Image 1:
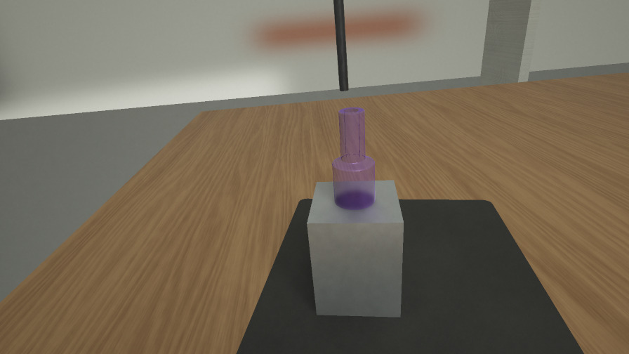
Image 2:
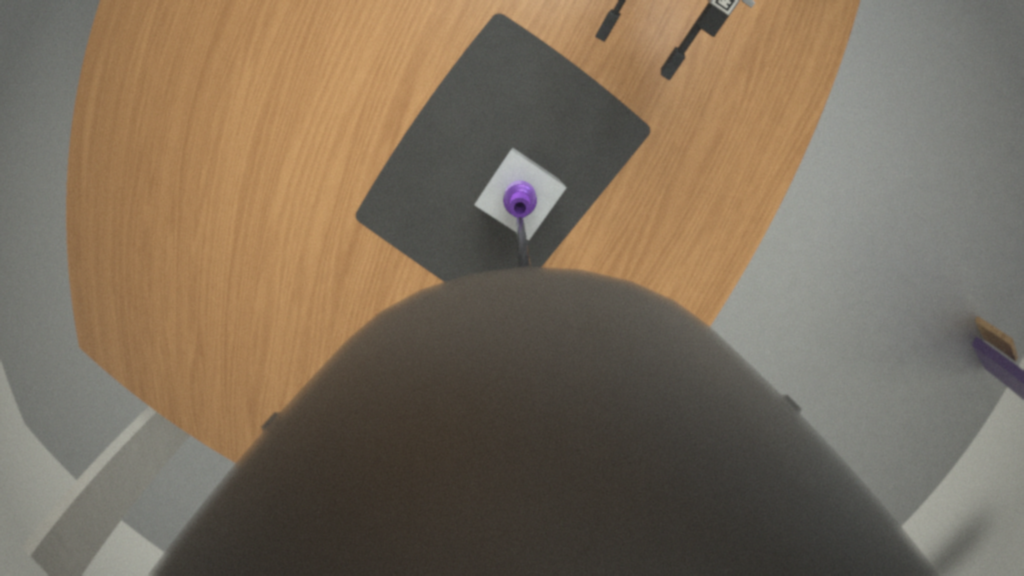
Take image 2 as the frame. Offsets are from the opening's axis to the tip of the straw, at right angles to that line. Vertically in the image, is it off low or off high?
Low
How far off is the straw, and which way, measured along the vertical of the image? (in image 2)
7.3 mm toward the bottom
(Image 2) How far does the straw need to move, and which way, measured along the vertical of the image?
7.3 mm toward the top
